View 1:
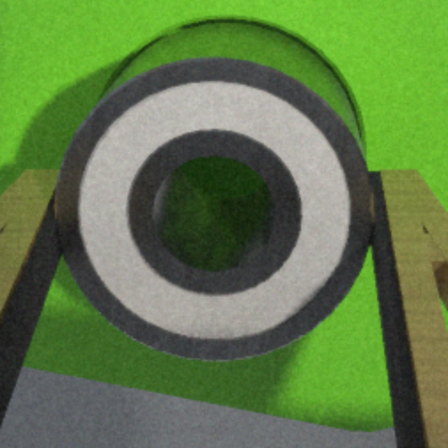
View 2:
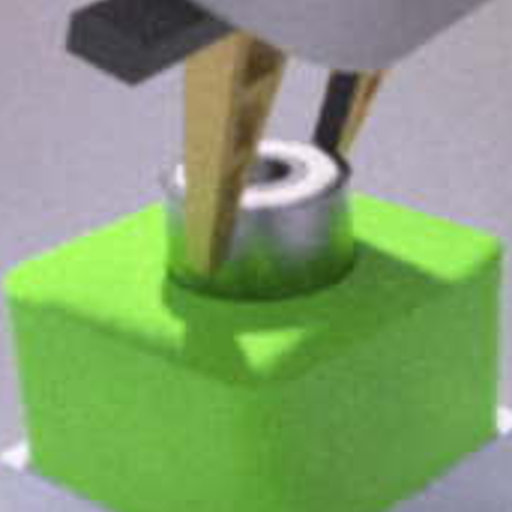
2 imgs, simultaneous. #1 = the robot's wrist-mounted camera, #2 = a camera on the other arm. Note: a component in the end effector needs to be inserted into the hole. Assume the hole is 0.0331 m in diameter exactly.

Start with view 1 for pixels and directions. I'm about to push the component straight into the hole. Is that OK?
Yes. It's lined up and straight, so guide it straight in.
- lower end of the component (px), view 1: x=227, y=151
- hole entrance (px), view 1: x=227, y=150
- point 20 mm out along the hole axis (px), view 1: x=209, y=233
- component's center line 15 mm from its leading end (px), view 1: x=215, y=209
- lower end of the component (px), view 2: x=260, y=257
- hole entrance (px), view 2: x=260, y=258
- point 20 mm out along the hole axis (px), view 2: x=255, y=149
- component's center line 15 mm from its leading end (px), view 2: x=256, y=176
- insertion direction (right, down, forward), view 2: [0.02, 0.85, 0.53]
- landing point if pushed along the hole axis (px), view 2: x=260, y=258
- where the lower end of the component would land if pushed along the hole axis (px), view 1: x=227, y=150
